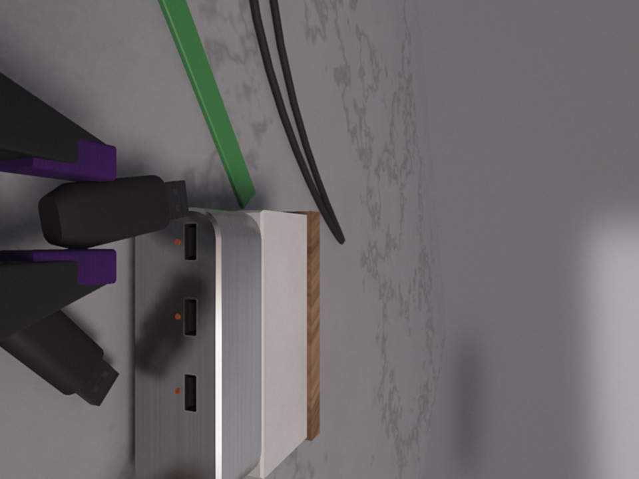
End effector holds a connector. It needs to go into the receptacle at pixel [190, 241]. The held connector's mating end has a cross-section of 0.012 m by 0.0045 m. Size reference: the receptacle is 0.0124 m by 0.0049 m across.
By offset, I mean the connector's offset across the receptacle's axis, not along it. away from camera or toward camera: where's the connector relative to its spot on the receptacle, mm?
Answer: away from camera, 2 mm
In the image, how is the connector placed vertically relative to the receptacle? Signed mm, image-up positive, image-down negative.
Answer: +15 mm
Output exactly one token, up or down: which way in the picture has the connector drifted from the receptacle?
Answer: up
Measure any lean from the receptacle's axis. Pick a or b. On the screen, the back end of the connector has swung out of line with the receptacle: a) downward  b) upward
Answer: a
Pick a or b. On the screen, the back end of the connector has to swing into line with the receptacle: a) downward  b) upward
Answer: b
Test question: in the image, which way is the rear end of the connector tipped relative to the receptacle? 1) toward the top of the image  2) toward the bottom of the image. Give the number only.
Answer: 2
